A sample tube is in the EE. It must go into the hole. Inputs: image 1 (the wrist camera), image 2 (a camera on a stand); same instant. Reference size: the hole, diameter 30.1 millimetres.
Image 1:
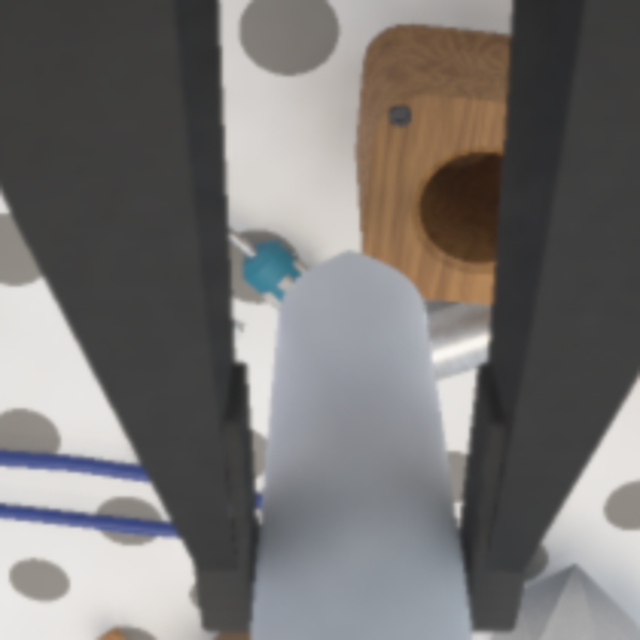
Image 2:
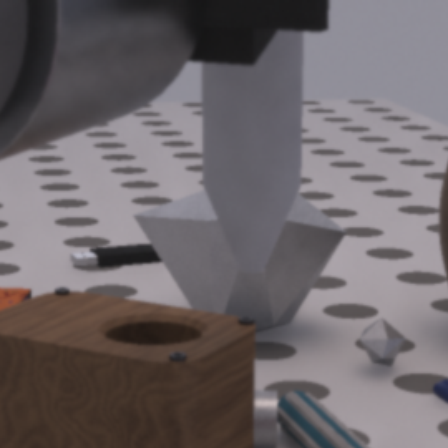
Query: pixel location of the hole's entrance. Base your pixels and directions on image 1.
(484, 212)
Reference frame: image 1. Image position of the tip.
(350, 265)
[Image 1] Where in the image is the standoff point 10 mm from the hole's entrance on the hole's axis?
(489, 231)
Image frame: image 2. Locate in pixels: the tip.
(251, 269)
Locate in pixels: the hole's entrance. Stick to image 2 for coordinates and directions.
(153, 328)
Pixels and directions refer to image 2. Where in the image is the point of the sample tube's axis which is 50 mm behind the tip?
(252, 101)
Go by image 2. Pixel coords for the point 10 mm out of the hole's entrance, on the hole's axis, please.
(153, 297)
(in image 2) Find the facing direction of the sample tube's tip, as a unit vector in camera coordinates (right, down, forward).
[0.00, 0.93, 0.37]
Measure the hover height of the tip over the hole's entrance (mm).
21.7 mm
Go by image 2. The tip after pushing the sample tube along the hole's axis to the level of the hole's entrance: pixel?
(250, 339)
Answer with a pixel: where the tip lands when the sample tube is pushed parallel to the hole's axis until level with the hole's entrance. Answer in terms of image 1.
(348, 222)
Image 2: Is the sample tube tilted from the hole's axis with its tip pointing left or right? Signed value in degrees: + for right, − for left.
+0.8
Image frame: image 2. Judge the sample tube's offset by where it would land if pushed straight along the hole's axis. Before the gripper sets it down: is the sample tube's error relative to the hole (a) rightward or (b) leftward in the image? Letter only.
a
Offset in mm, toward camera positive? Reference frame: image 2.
10.6 mm
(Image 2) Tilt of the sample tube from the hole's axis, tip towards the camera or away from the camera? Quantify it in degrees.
Away, 2.2°
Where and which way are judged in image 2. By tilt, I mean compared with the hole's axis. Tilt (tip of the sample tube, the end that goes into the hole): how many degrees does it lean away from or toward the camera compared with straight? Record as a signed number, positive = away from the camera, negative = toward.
2.2°
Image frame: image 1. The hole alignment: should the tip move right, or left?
Right
